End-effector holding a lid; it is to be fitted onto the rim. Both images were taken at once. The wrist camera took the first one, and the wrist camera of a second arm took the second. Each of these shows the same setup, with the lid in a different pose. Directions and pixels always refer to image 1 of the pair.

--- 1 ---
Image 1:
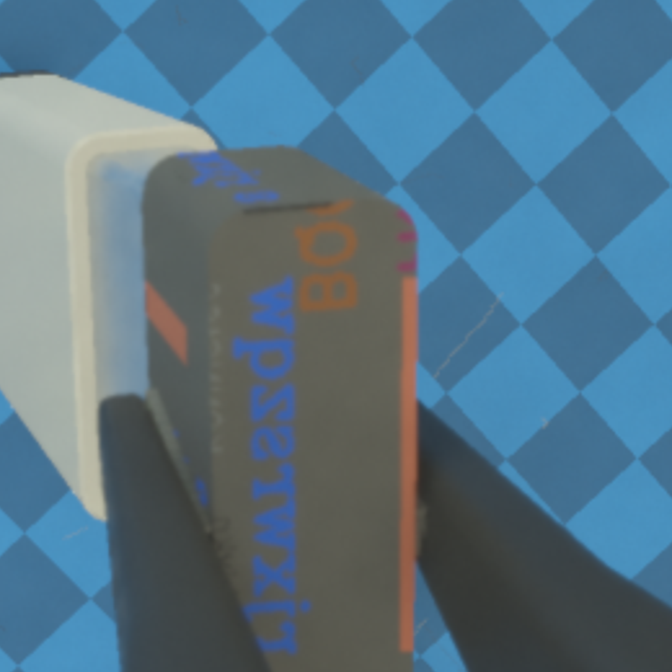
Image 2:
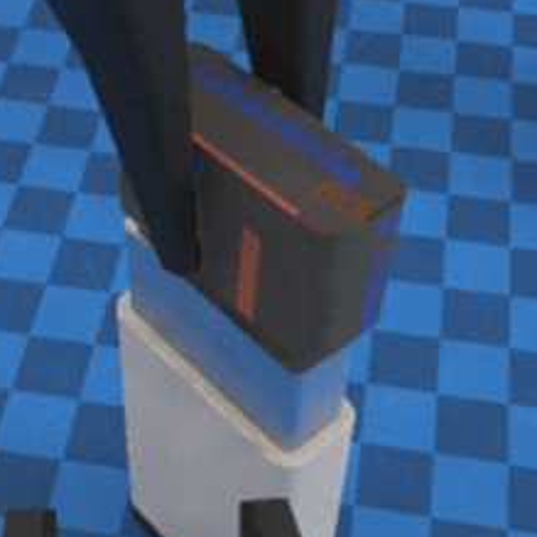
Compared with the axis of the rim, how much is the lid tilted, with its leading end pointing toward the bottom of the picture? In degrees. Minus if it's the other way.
-2

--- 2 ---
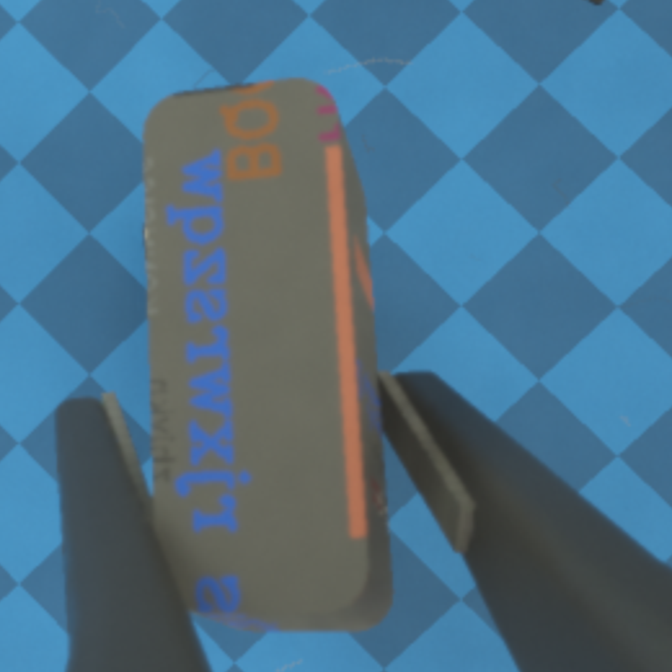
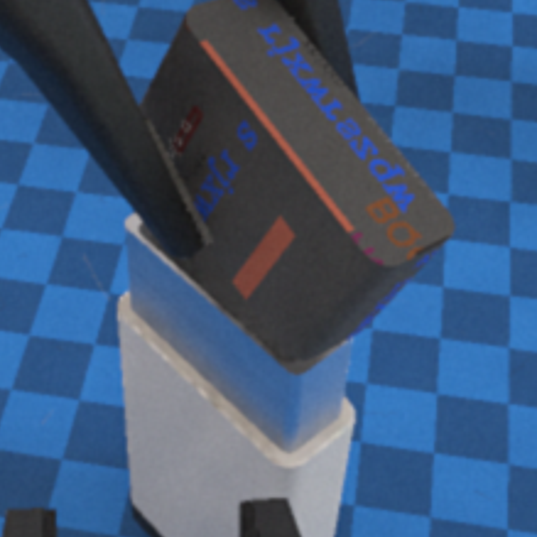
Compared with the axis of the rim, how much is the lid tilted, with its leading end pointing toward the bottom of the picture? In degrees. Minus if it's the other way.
17

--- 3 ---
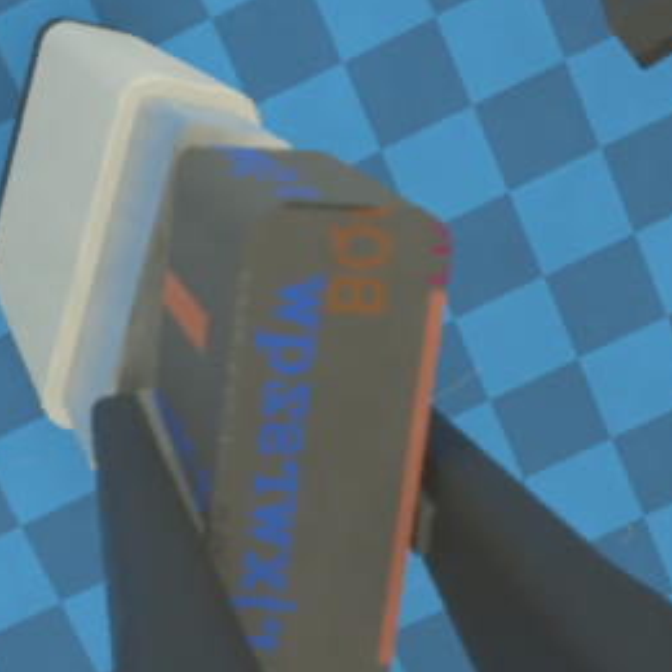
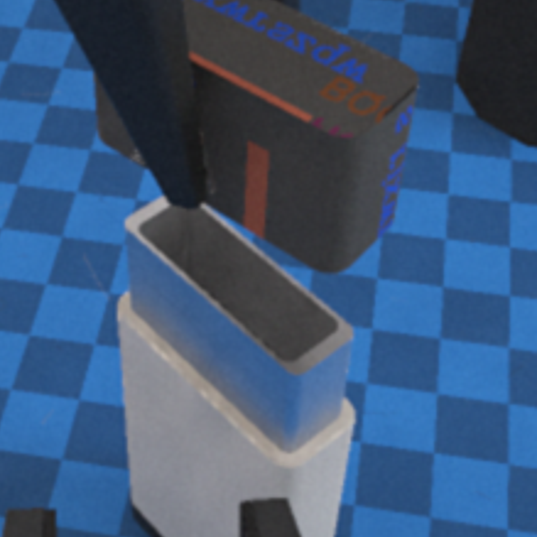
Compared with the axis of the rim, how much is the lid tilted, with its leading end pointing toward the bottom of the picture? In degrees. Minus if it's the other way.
0

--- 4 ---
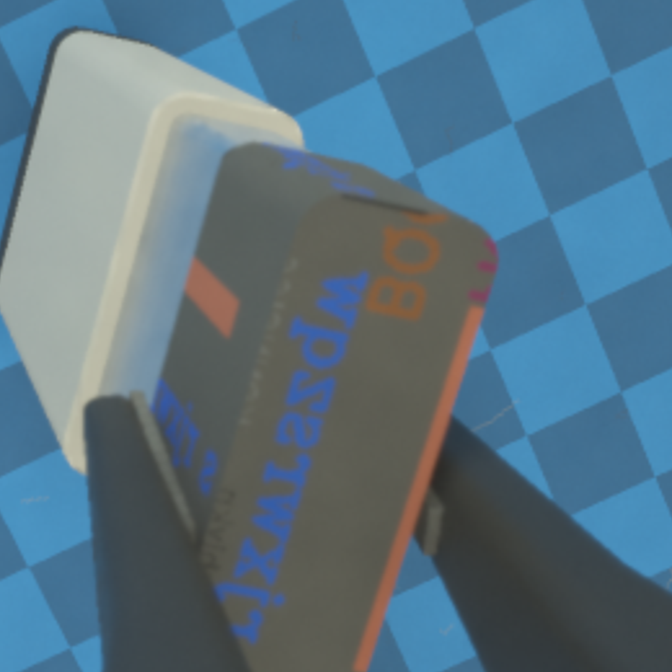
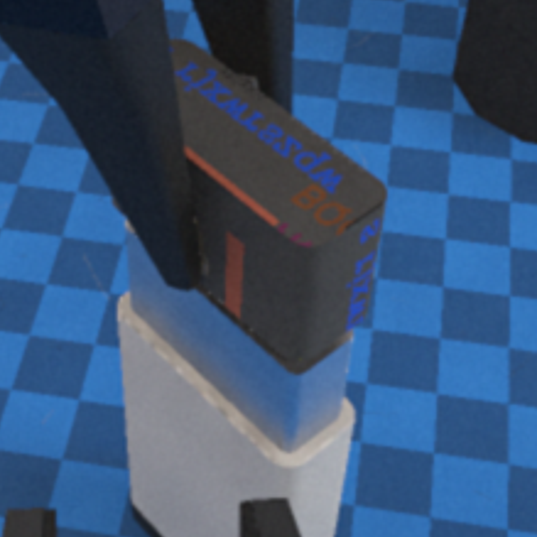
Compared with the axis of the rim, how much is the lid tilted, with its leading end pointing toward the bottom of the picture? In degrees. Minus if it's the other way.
0

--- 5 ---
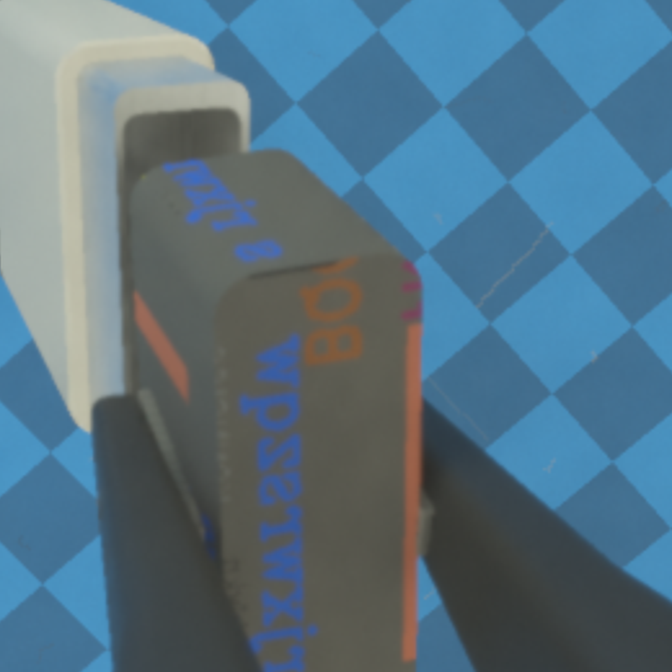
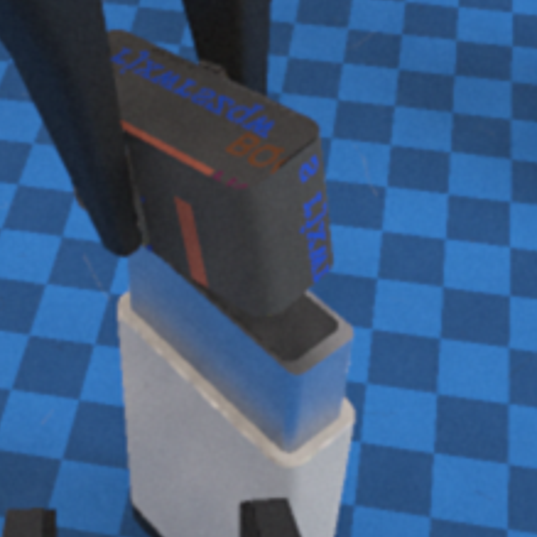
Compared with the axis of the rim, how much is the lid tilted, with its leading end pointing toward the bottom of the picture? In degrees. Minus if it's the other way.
-9
